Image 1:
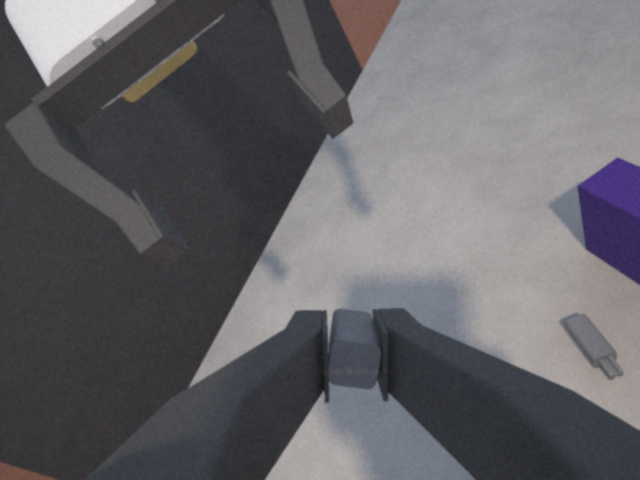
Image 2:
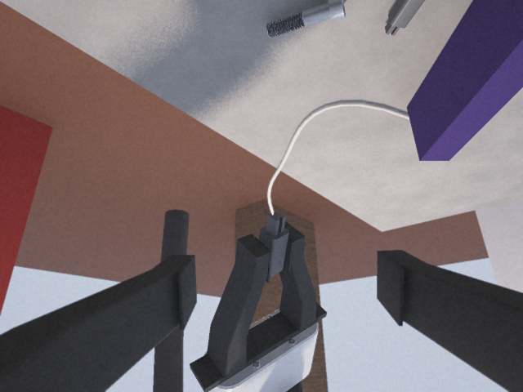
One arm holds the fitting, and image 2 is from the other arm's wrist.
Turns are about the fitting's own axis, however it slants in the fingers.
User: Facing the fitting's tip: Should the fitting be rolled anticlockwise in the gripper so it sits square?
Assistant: no
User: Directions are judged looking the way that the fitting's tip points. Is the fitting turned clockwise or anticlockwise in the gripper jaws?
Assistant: clockwise
